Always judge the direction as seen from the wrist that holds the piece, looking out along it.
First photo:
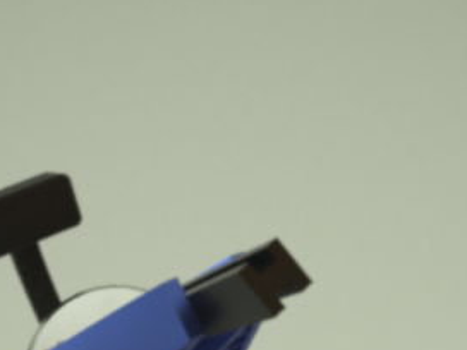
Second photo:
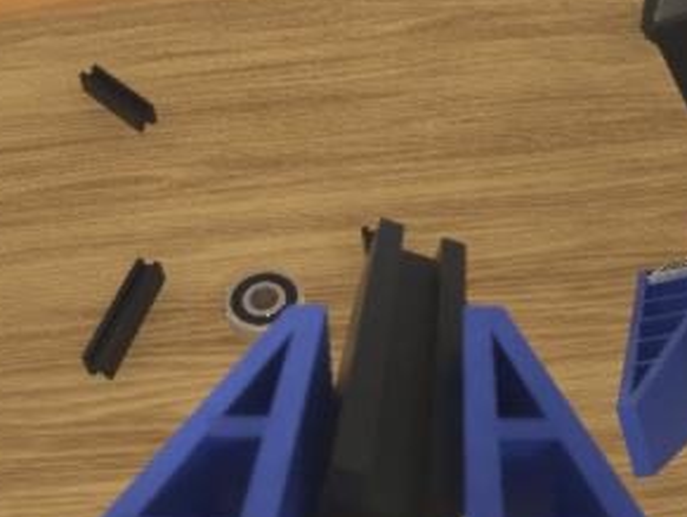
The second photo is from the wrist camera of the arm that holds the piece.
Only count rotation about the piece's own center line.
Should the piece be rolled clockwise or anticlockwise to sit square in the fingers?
anticlockwise

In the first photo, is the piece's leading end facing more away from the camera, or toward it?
toward

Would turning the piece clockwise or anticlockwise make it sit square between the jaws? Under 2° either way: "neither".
anticlockwise
